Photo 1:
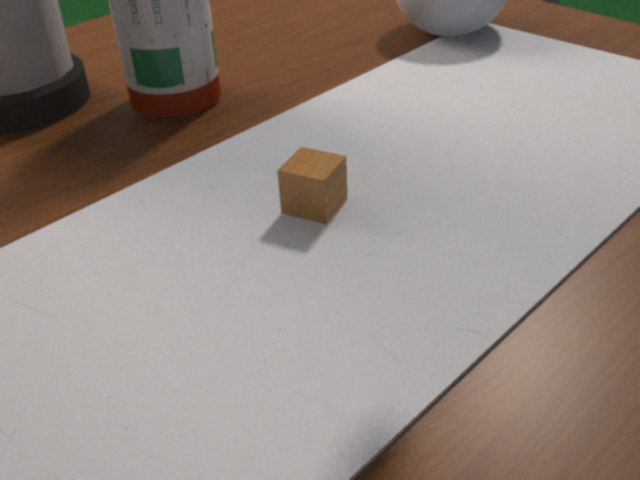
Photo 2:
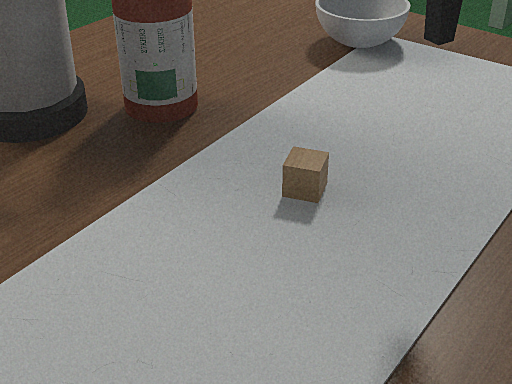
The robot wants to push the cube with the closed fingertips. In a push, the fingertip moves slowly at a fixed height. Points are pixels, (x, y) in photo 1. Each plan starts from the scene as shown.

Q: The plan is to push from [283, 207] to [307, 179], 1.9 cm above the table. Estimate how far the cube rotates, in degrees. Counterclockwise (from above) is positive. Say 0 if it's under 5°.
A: 0

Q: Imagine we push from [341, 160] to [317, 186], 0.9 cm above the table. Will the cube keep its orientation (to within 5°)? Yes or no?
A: Yes

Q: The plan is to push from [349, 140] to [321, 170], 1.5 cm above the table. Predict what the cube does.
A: It slides along with almost no turn.
